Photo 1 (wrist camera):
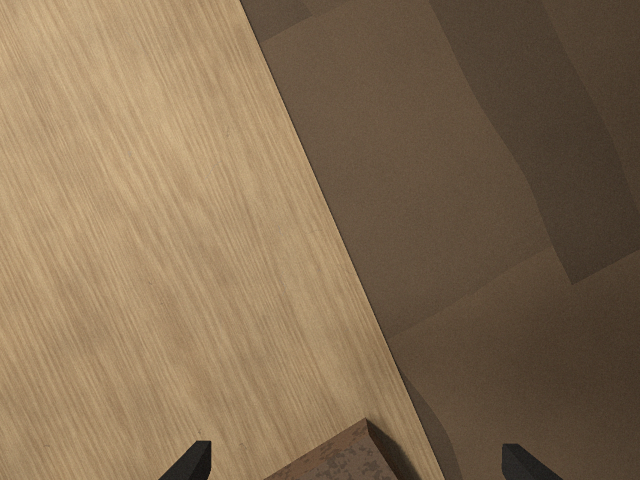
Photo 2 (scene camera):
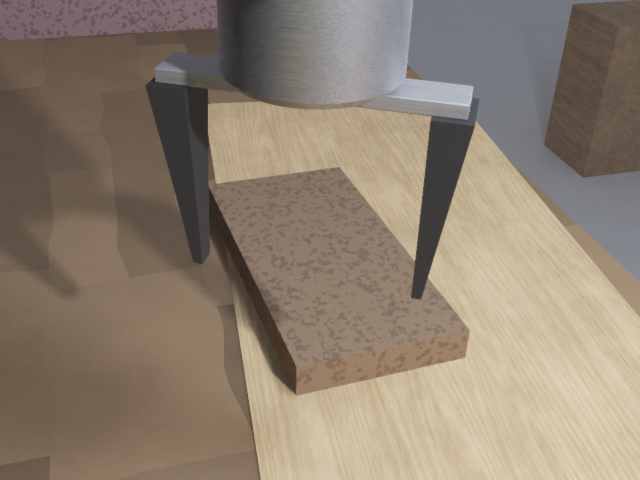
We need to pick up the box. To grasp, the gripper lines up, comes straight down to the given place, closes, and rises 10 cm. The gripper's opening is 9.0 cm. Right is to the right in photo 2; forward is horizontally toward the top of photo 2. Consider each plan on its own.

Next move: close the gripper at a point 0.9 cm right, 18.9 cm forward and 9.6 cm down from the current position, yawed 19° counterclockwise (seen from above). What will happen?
A finger hits the box on the way in.

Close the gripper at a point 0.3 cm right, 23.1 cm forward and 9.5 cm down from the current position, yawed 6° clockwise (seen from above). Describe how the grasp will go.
It slips out as the fingers close.

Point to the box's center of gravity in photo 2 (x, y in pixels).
[321, 261]
